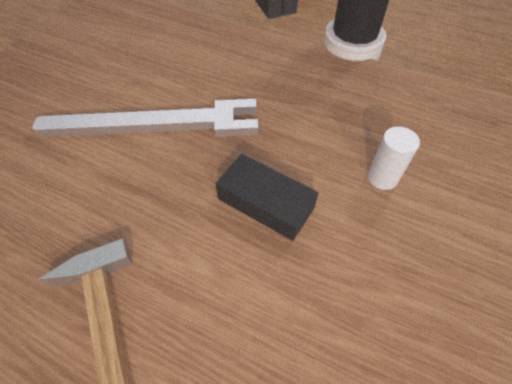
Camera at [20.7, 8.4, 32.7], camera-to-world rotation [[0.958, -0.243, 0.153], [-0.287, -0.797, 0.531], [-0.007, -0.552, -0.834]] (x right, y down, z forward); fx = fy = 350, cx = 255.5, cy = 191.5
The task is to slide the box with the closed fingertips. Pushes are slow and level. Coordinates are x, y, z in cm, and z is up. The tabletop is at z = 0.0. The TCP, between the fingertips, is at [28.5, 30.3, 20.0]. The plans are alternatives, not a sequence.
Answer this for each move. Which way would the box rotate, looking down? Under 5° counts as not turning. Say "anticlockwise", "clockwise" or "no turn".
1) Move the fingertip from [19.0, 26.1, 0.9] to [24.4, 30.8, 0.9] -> clockwise
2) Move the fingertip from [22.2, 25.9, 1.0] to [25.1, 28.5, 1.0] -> clockwise
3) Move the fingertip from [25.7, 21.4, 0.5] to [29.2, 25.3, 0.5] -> anticlockwise
